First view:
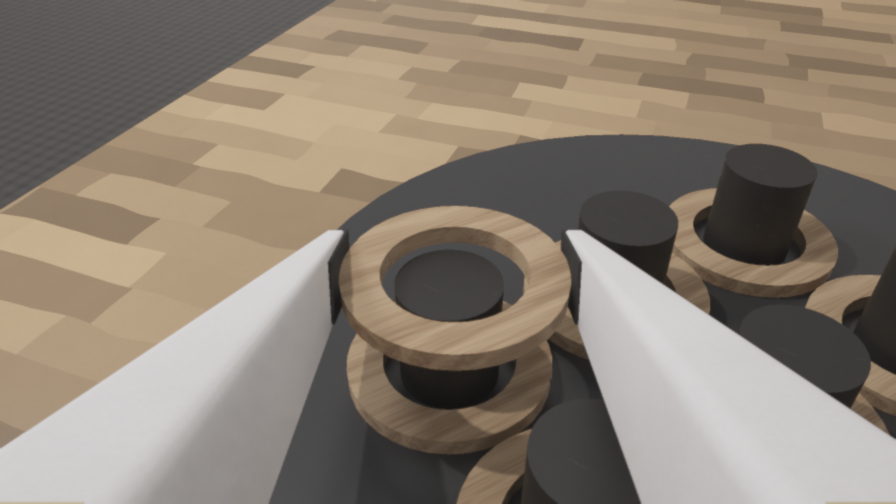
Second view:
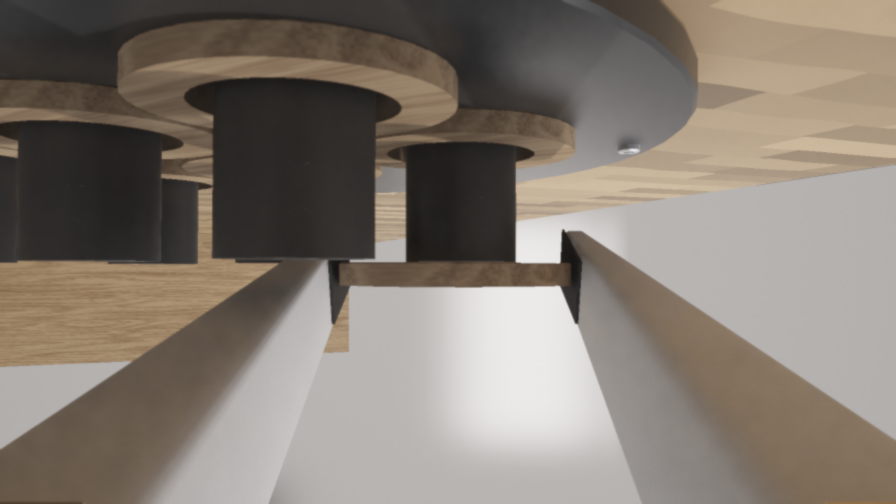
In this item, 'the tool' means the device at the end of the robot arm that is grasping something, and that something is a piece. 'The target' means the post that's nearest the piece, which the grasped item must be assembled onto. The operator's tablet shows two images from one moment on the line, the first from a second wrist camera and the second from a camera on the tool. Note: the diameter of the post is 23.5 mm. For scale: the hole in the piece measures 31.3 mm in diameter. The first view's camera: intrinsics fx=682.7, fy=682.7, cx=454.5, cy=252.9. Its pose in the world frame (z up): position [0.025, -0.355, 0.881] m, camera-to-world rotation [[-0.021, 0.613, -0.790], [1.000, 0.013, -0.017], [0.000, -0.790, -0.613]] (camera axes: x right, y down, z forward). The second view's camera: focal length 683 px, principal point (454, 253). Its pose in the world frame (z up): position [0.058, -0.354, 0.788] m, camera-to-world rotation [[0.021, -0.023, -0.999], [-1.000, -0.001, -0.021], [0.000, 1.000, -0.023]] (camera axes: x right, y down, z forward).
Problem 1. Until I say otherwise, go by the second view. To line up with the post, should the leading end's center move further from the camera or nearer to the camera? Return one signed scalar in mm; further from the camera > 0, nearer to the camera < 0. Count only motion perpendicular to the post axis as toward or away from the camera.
1.6
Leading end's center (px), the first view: (454, 286)
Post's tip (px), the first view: (449, 282)
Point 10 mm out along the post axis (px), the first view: (448, 245)
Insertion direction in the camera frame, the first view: [0.00, 0.79, 0.61]
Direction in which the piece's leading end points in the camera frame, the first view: [0.00, 0.79, 0.61]
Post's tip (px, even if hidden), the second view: (460, 262)
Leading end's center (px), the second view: (455, 263)
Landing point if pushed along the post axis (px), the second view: (455, 262)
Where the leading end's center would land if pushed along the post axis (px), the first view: (454, 287)
